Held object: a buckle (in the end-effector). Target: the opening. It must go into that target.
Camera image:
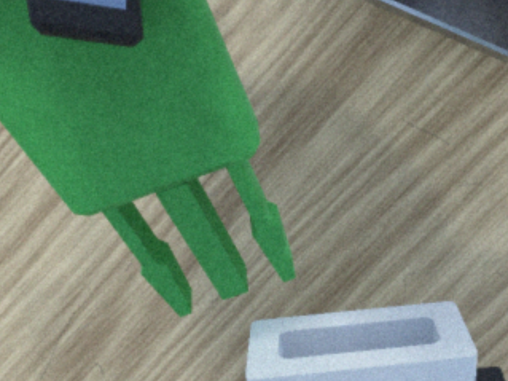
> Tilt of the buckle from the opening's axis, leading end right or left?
right
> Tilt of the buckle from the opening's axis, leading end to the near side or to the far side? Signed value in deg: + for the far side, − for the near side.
15
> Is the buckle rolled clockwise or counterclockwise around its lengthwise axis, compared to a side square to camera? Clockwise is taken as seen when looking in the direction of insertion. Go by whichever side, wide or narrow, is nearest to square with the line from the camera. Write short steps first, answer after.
Across its leading end, its midline runs from [179, 304] to [293, 265]
Square to the camera, that would run from [181, 315] to [289, 254]
So it's rolled about 17° clockwise
Answer: clockwise
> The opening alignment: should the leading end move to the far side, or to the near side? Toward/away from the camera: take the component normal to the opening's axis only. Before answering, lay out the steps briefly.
Leading end at [236, 284], opening at [358, 337]
Gap along the axis ≈ 2.9 mm
Pushed straight in, it lands at [240, 303]
Its miss has a component of 49.2 px to the far side
Scale that way ≈ 3.44 px/mm
Offset = 49.2 / 3.44 = 14.3 mm
Answer: near side
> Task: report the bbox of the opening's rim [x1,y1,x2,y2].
[278, 318, 438, 357]
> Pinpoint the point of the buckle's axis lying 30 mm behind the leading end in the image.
[105, 64]
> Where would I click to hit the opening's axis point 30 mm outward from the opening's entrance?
[335, 68]
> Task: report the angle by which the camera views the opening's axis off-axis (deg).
60°
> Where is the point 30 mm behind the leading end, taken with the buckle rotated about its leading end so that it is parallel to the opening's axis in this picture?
[178, 29]
